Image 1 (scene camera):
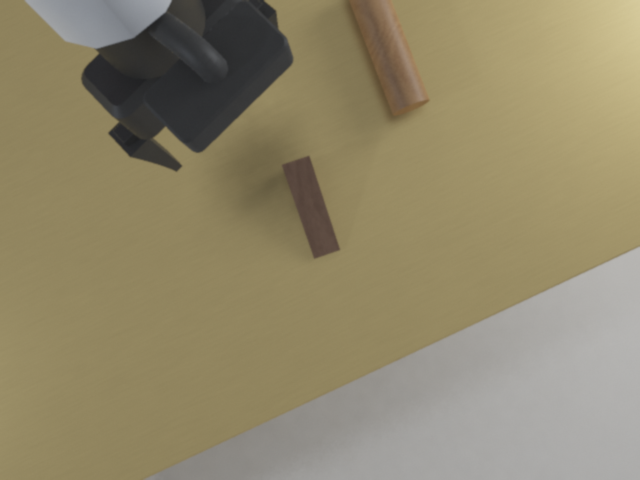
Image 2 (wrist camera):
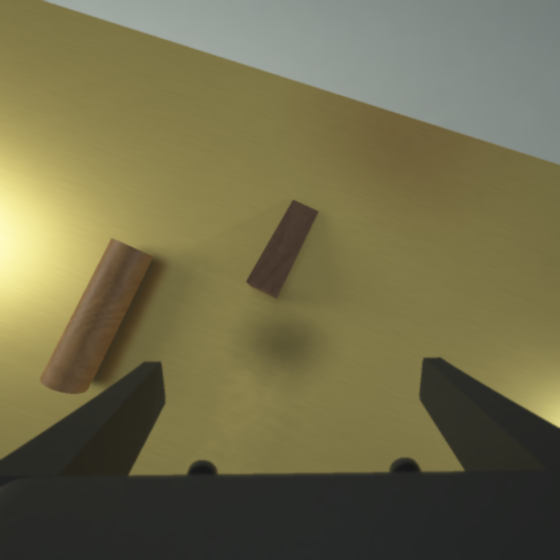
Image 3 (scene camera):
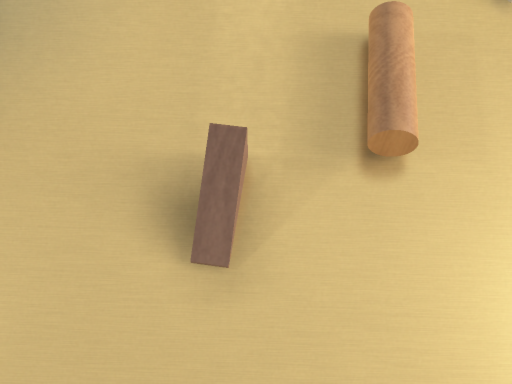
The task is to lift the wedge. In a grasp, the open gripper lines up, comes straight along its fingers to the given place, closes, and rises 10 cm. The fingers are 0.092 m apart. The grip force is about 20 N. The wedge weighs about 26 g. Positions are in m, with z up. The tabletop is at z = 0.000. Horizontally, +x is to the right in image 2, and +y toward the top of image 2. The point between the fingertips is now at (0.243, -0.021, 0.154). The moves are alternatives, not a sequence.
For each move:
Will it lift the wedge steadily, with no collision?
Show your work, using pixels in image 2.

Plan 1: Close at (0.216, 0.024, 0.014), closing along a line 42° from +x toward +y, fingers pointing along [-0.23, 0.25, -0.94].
Open fingertips: (211, 326) and (295, 251)
Their height above the table: 0.014 m
Way in: a finger hits the wedge at (298, 251).
Answer: No.

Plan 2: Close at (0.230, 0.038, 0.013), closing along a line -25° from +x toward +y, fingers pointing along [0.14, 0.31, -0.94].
Open fingertips: (220, 249) and (321, 295)
Their height above the table: 0.013 m
Way in: clear.
The fingers overlap it by 0.028 m from their tips.
Width at the pads: 0.024 m
Once gripped, the pads press on it head-on.
Weight: about 26 g
Center of mass: (278, 258)
The pads can hold that.
Answer: Yes.
